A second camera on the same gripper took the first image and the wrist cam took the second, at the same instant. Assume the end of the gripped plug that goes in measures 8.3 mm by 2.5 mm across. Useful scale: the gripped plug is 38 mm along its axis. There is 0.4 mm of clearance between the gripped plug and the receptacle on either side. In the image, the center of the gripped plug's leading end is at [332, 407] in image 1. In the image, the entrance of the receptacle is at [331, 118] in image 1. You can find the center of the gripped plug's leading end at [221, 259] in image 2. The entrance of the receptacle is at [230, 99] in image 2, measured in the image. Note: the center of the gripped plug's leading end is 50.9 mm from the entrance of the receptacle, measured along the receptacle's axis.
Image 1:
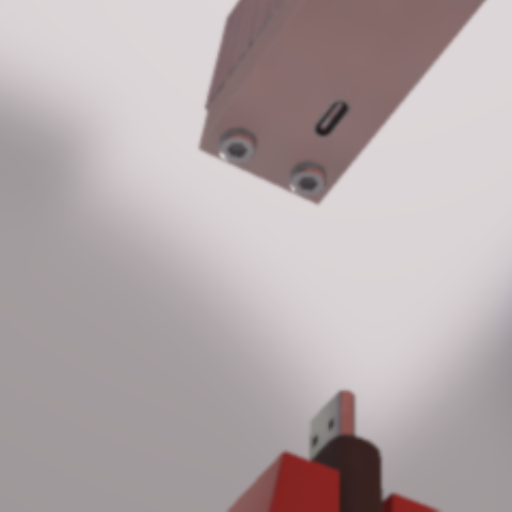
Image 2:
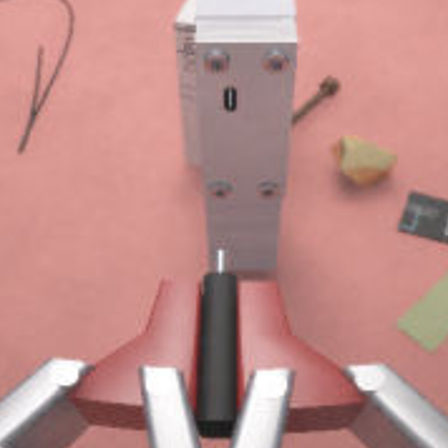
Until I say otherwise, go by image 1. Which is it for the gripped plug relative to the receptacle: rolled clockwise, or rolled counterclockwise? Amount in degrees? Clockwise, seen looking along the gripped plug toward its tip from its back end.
0 degrees
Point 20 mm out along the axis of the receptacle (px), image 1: [328, 205]
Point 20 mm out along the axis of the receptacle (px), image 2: [229, 153]
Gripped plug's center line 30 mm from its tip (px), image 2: [218, 391]
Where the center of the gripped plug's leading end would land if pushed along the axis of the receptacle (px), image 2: [225, 99]
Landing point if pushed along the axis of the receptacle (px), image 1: [338, 121]
